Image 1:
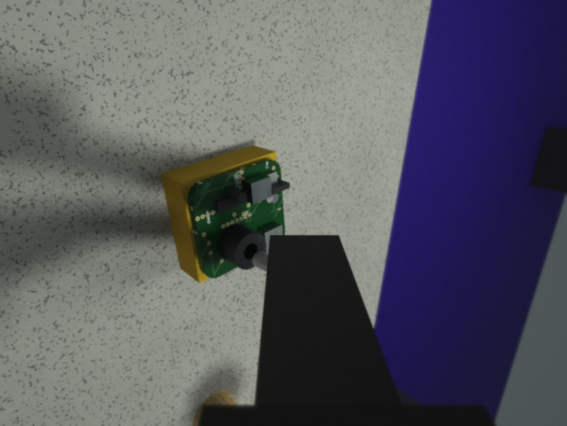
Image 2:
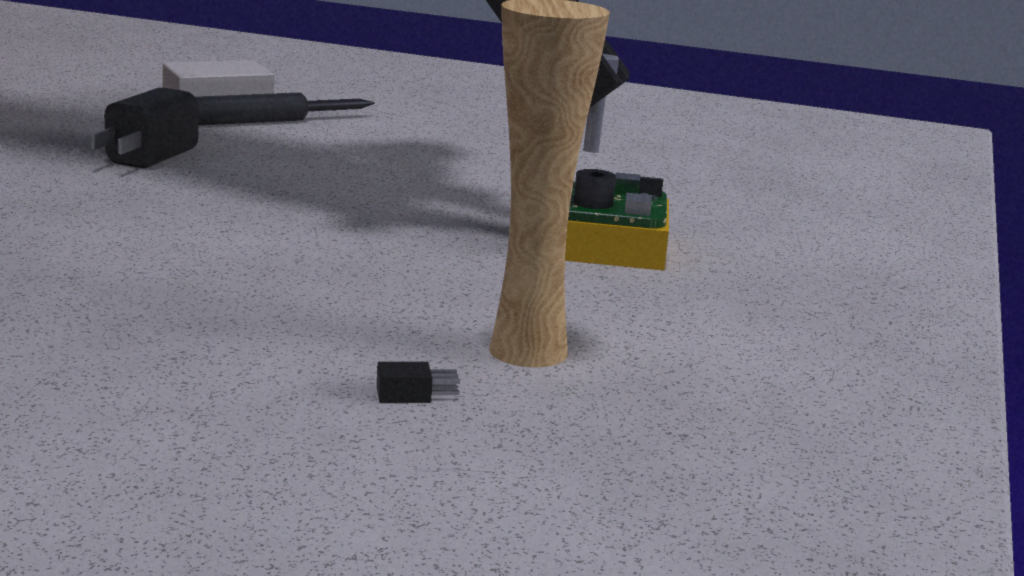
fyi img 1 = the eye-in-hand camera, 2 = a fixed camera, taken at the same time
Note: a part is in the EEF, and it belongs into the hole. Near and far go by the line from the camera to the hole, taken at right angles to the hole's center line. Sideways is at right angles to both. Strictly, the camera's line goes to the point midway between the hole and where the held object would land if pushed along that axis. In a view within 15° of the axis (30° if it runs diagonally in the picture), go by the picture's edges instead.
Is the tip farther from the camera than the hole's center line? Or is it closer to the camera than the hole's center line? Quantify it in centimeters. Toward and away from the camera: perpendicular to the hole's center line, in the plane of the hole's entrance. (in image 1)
Closer, 0.30 cm

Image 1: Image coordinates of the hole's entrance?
(250, 251)

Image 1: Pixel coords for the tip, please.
(258, 258)

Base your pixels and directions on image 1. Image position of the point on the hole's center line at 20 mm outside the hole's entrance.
(286, 271)

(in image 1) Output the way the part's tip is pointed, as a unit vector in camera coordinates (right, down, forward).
[-0.69, -0.22, 0.69]

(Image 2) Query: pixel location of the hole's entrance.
(596, 174)

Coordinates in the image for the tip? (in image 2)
(590, 151)

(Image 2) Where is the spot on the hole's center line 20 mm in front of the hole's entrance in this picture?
(600, 121)

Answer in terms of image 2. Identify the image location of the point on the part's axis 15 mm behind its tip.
(595, 111)

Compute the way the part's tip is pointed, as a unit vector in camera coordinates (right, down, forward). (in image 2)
[-0.11, 0.95, 0.28]

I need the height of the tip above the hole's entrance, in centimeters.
0.83 cm

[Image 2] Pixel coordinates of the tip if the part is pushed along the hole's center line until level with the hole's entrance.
(589, 172)

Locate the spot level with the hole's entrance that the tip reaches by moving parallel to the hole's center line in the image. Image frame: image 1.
(244, 250)

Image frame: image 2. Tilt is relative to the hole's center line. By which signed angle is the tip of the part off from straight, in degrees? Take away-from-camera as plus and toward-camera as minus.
-4°

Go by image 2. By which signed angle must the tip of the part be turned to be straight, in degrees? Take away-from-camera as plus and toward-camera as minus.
+4°
